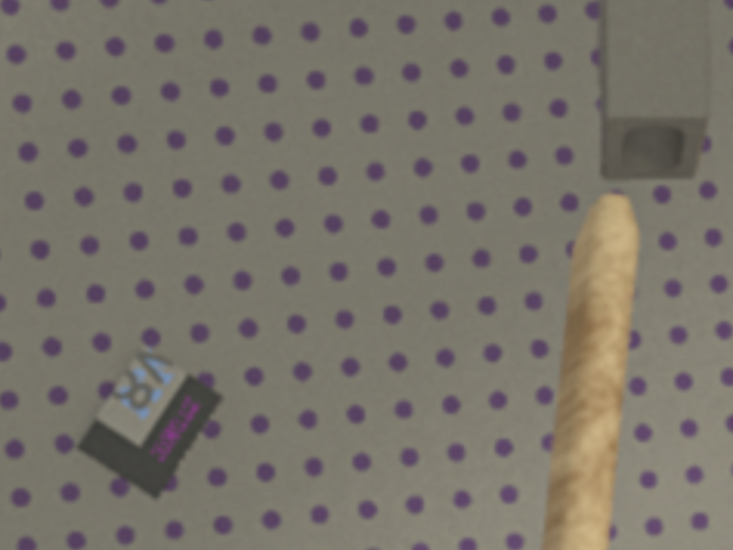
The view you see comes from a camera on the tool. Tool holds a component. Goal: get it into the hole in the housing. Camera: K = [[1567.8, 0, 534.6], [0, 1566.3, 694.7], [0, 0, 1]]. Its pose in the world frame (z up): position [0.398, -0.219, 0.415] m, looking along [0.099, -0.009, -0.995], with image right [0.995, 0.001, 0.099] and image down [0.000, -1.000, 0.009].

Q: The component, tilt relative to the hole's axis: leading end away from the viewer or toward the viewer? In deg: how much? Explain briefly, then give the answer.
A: If it were straight, the component would be seen about 69° from end-on
It's seen about 68° from end-on
Its back end leans 69 - 68 = 1° toward the viewer, so its leading end points away from the viewer
=> 1 degree away

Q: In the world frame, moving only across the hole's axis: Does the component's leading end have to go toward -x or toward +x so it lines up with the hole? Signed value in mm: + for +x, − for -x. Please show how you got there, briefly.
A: Move to the right ≈ 4.7 mm, along [0.99, 0.01, 0.16]
Move away from the viewer ≈ -2.7 mm, along [0.16, -0.07, -0.98]
x: 4.7 × 0.99 + -2.7 × 0.16 = 4.2 mm
=> 4.2

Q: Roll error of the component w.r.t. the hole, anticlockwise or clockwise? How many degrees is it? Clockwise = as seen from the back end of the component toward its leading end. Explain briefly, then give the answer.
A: Across its leading end, its midline runs from [595, 202] to [622, 208]
Matched to the hole, that would run from [594, 204] to [623, 207]
So it's rolled about 16° clockwise
=> 16 degrees clockwise

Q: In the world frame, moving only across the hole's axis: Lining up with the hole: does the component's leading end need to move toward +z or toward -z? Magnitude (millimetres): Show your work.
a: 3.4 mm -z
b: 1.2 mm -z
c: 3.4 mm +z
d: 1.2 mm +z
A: Move to the right ≈ 4.7 mm, along [0.99, 0.01, 0.16]
Move away from the viewer ≈ -2.7 mm, along [0.16, -0.07, -0.98]
z: 4.7 × 0.16 + -2.7 × -0.98 = 3.4 mm
=> c

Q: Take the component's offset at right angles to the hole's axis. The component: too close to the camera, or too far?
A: Too far

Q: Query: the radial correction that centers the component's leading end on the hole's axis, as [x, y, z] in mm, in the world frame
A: [4.2, 0.2, 3.4]

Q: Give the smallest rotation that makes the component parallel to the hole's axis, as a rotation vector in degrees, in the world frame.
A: [0, 0, 6]

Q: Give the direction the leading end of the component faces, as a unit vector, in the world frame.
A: [0.11, 0.99, -0.07]

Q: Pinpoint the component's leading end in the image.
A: [609, 205]

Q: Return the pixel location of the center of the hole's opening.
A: [652, 150]

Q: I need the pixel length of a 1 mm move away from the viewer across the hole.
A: 3.9

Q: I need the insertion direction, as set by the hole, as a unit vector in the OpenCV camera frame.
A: [-0.01, -1.00, 0.06]

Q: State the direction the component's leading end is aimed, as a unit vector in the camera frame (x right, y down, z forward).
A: [0.10, -0.99, 0.07]

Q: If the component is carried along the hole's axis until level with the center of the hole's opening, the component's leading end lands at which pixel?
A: [608, 161]

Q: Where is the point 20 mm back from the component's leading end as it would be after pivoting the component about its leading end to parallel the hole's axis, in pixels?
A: [610, 389]

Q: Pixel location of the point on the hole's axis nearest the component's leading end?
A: [652, 194]
